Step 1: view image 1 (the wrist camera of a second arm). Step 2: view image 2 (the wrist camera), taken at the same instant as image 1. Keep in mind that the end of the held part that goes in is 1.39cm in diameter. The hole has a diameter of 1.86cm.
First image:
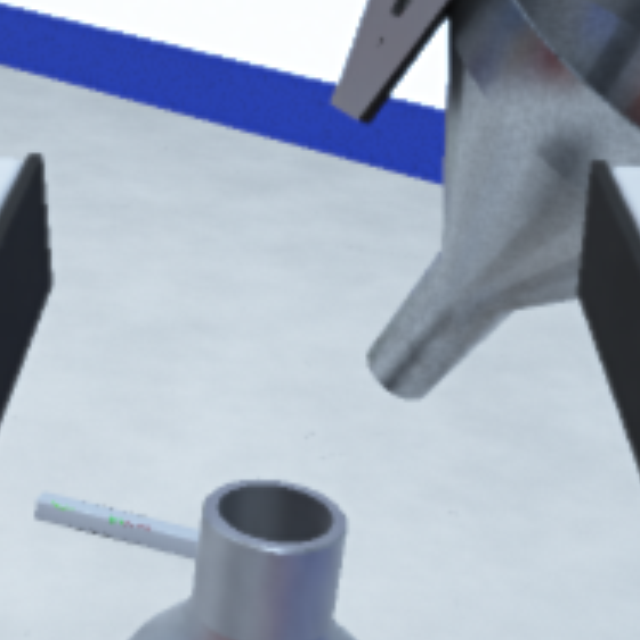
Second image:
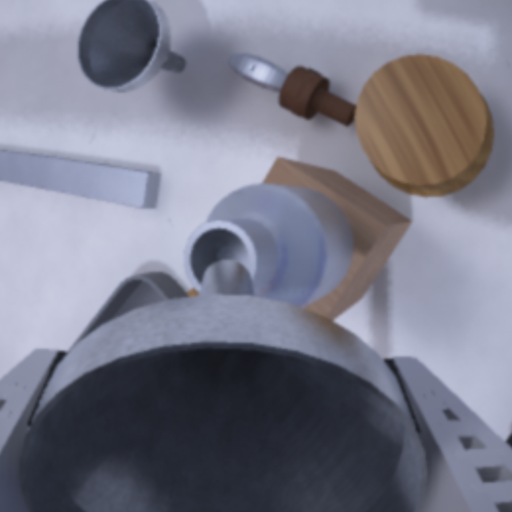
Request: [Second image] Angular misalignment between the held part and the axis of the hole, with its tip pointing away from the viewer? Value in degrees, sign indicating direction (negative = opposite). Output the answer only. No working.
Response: 18
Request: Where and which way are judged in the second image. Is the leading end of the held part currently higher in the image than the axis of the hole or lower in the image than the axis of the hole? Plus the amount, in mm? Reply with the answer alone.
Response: lower, 5.6 mm
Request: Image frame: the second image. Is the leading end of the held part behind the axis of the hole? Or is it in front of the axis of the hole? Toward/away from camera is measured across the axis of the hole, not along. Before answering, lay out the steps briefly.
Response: The second image: tip at [227, 281], hole at [219, 260]
The first image: tip at [398, 371], hole at [275, 512]
Let g be the gap along the axis, d the offset away from the second image's camera, and s the offset downward in the second image
s ≈ 5.6 mm
In the second image it looks -0.9 mm out along the axis: 0.44 g + 0.9 d - 0.04 s = -0.9
In the first image it looks 23.7 mm out along the axis: 0.88 g - 0.14 d - 0.45 s = 23.7
Solving: g = 27.5 mm, d = -14.2 mm
=> in front
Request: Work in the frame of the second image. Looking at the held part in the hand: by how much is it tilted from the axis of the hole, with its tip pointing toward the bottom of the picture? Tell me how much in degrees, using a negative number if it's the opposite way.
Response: -25
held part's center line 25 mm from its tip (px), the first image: [491, 263]
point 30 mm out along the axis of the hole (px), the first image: [300, 338]
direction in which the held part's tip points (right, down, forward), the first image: [-0.47, 0.67, 0.58]
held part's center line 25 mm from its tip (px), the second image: [225, 343]
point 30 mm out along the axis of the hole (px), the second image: [163, 272]
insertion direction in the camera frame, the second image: [0.41, -0.14, 0.90]
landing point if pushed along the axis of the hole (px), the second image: [270, 269]
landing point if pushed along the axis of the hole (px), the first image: [371, 531]
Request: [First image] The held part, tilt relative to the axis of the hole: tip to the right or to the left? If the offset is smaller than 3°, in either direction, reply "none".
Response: left
